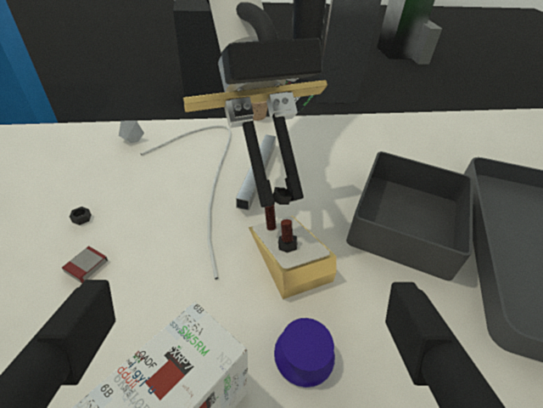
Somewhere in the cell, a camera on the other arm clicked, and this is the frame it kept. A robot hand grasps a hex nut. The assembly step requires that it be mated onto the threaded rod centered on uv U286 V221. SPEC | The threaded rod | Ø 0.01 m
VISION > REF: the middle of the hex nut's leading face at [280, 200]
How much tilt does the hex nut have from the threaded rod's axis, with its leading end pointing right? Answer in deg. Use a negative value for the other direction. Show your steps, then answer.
Leading end at [280, 200]
10 mm back along its center line: [283, 190]
If it were straight, that would be at [279, 189]
The difference has a component of 3.8 px right
At about 1.15 px/mm, that's 3.8 / 1.15 = 3.3 mm
Its rear end leans asin(3.3 / 10) = 19° that way, so its leading end points left
=> -19

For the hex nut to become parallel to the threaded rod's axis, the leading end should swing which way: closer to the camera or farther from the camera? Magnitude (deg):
closer, 4°

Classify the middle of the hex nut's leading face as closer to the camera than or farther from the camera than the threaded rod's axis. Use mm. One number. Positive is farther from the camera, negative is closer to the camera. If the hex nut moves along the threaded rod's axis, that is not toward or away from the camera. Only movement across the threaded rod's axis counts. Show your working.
Leading end at [280, 200], threaded rod at [286, 221]
Gap along the axis ≈ 12.6 mm
Pushed straight on, it lands at [281, 212]
Its miss has a component of 9.0 px farther from the camera
Scale that way ≈ 0.53 px/mm
Offset = 9.0 / 0.53 = 17.0 mm
=> 17.0

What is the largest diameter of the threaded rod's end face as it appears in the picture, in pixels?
11 px

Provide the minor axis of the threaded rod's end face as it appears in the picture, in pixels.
5 px

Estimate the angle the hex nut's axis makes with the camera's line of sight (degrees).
63°
